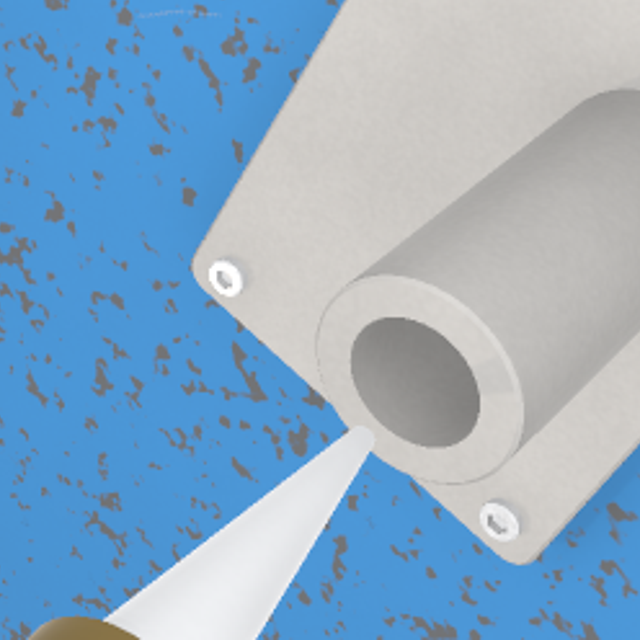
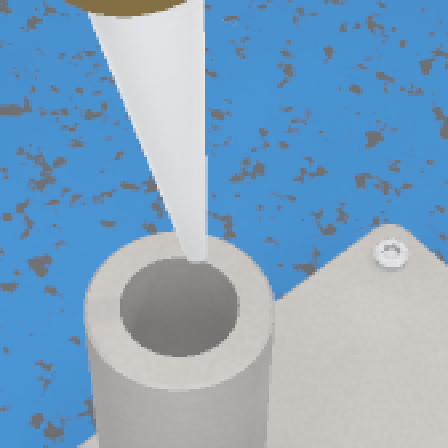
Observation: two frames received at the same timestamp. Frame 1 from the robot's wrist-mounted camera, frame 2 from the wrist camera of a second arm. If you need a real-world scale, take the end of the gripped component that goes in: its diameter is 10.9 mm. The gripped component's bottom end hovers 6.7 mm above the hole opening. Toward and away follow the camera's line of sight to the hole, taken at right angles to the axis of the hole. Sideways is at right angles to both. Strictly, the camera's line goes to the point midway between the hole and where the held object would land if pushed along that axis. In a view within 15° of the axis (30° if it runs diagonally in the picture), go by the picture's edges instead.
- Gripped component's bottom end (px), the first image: (362, 437)
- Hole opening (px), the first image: (413, 382)
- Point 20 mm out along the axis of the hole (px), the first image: (289, 491)
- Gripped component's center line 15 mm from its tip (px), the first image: (285, 524)
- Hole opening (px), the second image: (179, 306)
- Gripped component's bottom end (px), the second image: (196, 254)
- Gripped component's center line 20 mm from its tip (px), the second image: (170, 125)
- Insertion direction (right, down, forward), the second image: [-0.05, 0.49, 0.87]
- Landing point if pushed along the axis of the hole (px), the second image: (196, 291)
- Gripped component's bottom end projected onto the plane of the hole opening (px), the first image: (402, 402)
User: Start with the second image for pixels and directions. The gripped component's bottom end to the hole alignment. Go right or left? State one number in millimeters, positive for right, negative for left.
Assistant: -1.8
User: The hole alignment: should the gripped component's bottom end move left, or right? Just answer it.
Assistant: Left
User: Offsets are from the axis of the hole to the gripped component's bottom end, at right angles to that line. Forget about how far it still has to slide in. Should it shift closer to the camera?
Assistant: Yes
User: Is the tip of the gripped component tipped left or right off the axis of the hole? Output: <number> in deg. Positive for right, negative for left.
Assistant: +7
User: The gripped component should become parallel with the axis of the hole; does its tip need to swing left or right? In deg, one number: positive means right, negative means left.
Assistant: -7
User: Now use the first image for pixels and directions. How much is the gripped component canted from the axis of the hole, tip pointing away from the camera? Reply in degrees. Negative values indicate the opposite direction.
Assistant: +5
